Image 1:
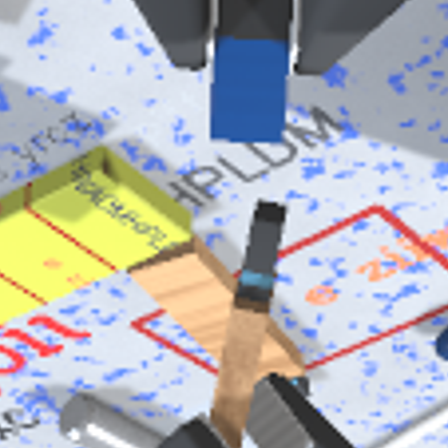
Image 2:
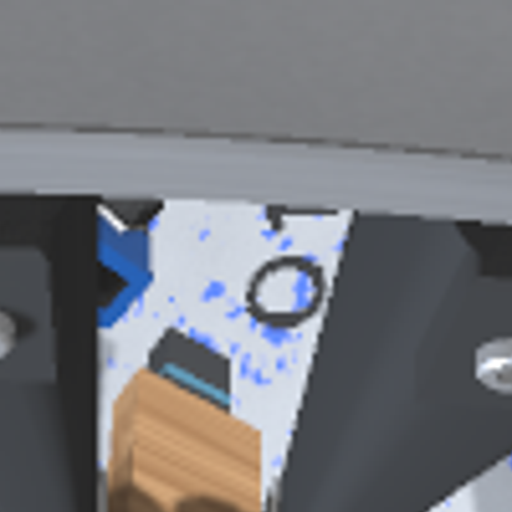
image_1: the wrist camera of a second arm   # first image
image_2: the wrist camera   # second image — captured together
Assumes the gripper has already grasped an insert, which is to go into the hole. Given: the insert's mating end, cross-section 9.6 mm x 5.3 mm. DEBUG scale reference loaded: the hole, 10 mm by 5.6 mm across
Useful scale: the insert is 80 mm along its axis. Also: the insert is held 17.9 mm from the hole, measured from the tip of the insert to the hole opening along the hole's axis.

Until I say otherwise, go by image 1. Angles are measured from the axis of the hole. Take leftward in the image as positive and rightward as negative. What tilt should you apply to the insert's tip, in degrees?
6.8°
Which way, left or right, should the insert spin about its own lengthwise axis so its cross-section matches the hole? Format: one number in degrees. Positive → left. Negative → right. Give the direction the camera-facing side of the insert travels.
-7.6
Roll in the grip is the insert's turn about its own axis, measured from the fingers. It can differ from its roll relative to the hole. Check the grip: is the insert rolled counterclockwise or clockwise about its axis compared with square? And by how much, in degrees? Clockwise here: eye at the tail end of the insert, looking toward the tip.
Clockwise, 29.0 deg
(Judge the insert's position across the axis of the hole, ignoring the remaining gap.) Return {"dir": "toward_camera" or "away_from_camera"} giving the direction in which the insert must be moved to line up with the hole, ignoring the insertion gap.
{"dir": "toward_camera"}
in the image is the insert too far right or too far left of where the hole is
too far right
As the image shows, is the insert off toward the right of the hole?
Yes
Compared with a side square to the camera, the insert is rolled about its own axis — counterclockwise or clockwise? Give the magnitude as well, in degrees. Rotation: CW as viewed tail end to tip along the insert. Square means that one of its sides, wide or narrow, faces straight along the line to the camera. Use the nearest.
Unclear from this view: somewhere between 13.0 deg clockwise and 19.0 deg counterclockwise. I'd look again from closer, or from another side.
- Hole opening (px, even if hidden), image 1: (245, 127)
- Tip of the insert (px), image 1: (270, 211)
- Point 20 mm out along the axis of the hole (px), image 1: (237, 251)
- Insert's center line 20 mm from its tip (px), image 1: (248, 319)
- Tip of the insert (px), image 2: (189, 354)
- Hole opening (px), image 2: (90, 276)
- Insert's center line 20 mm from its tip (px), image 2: (186, 443)
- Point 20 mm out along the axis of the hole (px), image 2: (89, 339)
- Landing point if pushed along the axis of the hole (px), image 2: (183, 297)
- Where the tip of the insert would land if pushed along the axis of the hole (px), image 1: (278, 106)
